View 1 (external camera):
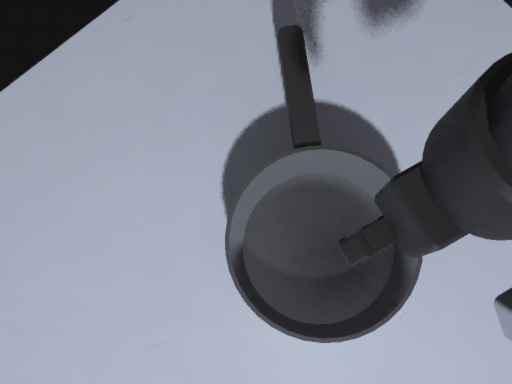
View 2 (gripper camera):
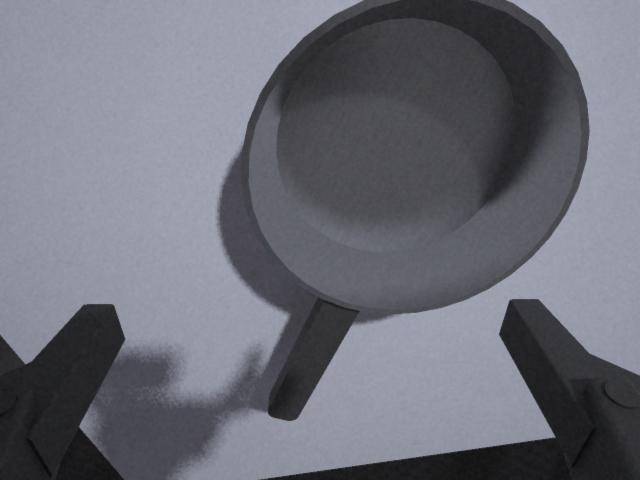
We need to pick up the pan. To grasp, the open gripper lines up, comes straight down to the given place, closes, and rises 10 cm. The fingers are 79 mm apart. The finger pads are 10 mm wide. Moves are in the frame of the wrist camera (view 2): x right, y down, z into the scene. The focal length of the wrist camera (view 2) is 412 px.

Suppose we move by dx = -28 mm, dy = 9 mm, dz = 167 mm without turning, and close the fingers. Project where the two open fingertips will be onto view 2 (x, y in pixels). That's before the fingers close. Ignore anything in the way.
(207, 282) and (337, 281)

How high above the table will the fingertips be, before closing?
23 mm

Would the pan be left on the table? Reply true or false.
true
